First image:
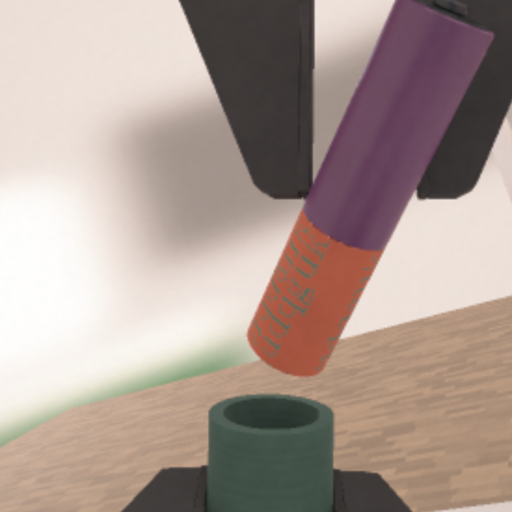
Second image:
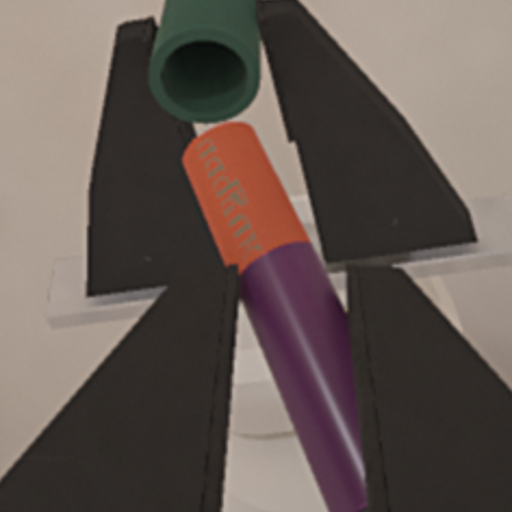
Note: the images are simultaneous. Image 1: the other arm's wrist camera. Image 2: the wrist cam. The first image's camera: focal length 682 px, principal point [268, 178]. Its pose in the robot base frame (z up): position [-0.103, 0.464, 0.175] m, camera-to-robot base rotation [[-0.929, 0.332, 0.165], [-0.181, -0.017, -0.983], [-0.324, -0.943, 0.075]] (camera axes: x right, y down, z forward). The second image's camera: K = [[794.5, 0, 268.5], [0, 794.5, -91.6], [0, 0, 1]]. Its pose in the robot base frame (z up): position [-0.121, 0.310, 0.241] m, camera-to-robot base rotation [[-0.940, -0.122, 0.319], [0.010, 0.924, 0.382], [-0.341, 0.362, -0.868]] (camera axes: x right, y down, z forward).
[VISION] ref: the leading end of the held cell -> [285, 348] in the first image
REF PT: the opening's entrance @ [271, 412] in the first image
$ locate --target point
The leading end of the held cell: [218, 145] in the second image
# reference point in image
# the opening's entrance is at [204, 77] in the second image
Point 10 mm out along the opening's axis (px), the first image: [272, 335]
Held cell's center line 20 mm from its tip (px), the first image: [350, 212]
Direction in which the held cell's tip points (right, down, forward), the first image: [-0.36, 0.86, 0.36]
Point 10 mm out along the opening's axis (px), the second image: [199, 121]
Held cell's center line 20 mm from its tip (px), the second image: [281, 280]
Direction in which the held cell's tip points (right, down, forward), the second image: [-0.41, -0.60, 0.68]
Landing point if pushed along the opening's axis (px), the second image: [222, 103]
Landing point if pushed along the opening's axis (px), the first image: [284, 425]
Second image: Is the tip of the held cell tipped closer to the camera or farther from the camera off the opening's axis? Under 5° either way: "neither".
Closer
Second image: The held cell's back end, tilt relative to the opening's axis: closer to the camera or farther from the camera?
Farther
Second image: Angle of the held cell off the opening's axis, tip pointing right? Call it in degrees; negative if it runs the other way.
-26
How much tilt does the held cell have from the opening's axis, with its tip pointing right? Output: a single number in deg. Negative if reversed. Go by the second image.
-26
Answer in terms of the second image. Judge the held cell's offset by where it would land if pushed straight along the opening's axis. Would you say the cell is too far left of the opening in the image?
No
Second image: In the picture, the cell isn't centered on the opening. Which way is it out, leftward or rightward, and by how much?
Rightward, 3 mm
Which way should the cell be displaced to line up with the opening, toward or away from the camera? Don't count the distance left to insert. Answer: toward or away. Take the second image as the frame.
toward
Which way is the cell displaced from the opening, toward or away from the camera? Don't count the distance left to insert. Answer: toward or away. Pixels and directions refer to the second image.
away
